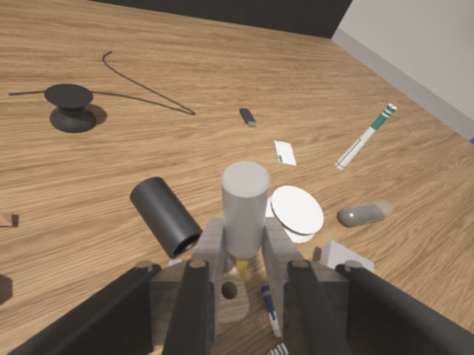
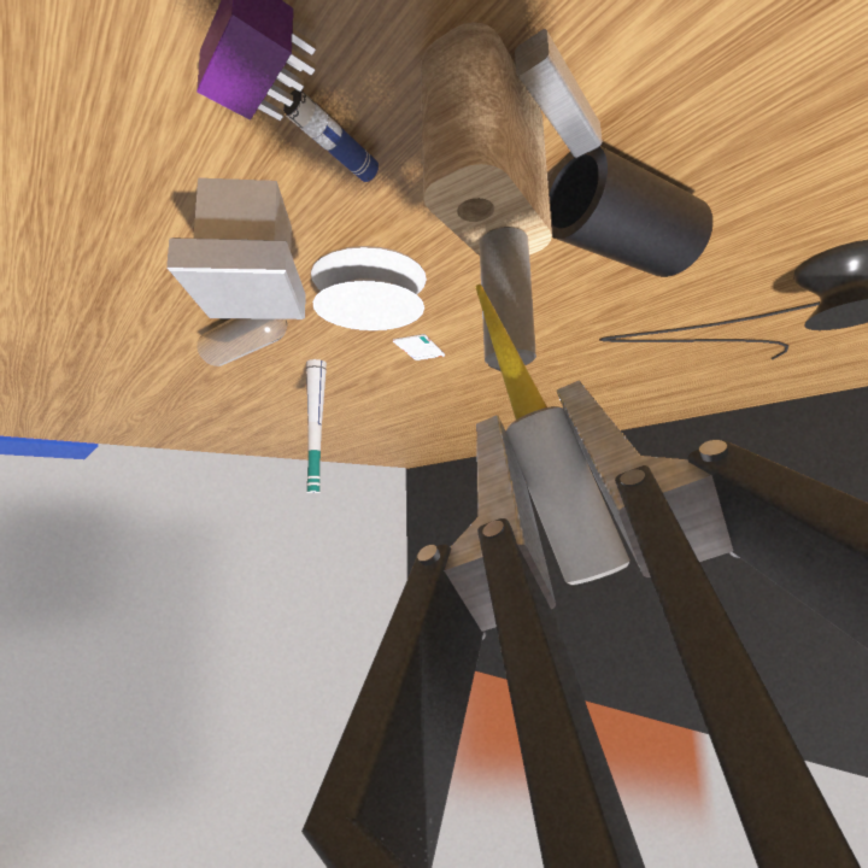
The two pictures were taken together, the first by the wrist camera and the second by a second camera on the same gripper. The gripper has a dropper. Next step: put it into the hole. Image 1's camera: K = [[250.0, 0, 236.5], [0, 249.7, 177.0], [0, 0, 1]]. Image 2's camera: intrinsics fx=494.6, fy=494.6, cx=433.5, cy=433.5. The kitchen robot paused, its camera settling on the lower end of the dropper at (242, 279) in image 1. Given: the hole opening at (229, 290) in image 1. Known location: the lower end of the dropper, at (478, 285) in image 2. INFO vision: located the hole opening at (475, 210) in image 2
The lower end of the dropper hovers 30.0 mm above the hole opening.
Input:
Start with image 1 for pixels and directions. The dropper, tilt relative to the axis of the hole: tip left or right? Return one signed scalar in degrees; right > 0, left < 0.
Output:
18.1
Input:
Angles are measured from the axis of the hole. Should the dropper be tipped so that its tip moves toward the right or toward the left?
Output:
Its tip should move toward the left.
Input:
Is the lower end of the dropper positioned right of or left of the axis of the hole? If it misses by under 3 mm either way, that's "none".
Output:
none
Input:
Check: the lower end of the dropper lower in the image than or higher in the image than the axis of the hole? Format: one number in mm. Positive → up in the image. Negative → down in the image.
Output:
-2.7
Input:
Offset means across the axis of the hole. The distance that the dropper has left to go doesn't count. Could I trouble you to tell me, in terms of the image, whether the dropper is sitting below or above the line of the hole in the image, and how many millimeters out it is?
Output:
Below, 2.7 mm
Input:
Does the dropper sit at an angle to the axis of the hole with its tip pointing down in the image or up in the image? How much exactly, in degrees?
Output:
1.7° down
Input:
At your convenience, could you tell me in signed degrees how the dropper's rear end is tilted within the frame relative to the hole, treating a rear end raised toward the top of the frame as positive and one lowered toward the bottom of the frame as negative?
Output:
+1.7°
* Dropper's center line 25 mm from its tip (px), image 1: (242, 262)
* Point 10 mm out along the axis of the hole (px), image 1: (233, 285)
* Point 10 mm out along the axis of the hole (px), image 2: (476, 236)
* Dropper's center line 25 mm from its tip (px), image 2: (505, 351)
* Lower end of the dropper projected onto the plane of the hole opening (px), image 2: (474, 205)
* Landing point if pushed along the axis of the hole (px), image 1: (228, 293)
